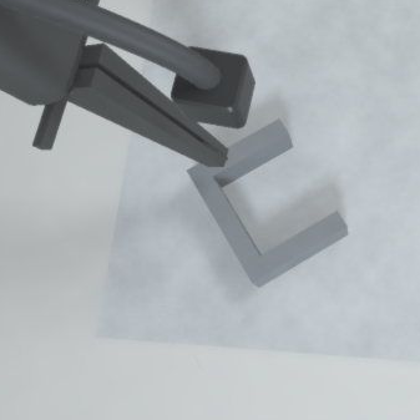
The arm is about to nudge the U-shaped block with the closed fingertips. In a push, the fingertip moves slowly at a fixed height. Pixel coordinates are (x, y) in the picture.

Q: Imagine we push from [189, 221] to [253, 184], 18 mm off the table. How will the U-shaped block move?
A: It slides, and turns clockwise by about 30° (seen from above).

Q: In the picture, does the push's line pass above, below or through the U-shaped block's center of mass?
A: Above it

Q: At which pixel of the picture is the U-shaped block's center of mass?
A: [257, 210]

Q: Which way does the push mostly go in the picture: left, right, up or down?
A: right
